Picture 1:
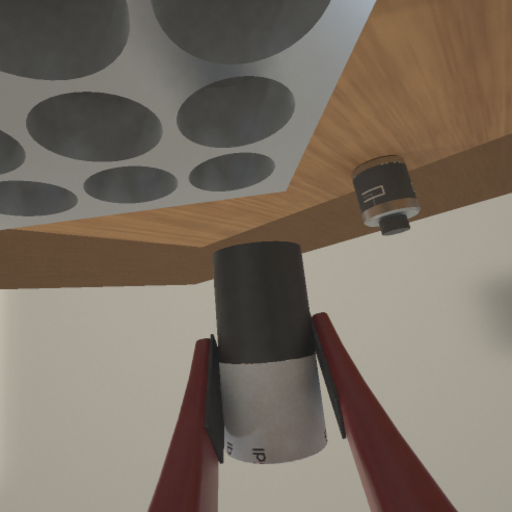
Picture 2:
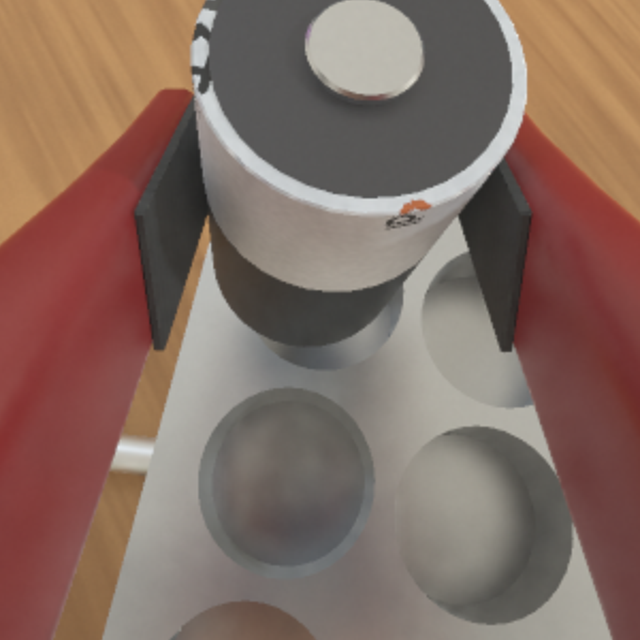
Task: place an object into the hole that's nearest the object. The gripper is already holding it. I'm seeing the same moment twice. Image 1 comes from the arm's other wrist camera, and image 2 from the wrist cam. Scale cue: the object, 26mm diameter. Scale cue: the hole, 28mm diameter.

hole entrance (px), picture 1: (232, 174)
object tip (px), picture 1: (256, 250)
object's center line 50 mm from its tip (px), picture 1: (276, 444)
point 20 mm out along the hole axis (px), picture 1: (242, 233)
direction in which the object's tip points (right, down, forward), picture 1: [-0.09, -0.96, 0.27]
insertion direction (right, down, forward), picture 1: [-0.17, -0.94, 0.28]
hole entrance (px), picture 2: (324, 288)
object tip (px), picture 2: (306, 254)
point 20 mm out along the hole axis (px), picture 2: (328, 254)
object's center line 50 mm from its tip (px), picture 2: (363, 55)
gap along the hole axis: 26.4 mm
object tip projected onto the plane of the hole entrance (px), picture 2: (305, 300)
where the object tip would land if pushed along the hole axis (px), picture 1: (241, 169)
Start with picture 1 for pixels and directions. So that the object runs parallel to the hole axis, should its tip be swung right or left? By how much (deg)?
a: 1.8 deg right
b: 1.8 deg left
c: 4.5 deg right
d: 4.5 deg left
d
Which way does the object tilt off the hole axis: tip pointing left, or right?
right
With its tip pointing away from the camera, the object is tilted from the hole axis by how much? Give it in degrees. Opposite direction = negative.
-0.4
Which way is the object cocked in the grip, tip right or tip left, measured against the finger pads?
right
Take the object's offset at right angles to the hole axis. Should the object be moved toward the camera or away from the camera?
away from the camera
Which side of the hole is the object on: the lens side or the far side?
the lens side
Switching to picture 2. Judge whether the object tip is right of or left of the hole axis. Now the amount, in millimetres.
left, 3.3 mm
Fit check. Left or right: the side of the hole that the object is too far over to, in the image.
Left
